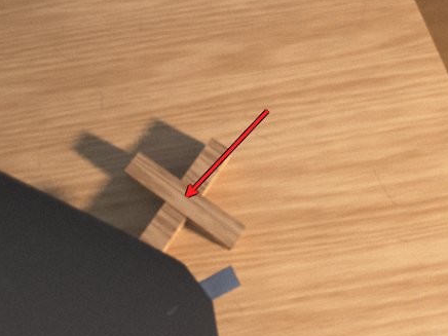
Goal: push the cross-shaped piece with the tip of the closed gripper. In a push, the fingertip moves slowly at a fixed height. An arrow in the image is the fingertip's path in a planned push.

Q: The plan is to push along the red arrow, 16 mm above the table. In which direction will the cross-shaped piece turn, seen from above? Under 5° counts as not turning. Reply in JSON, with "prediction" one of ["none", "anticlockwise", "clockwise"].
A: {"prediction": "none"}
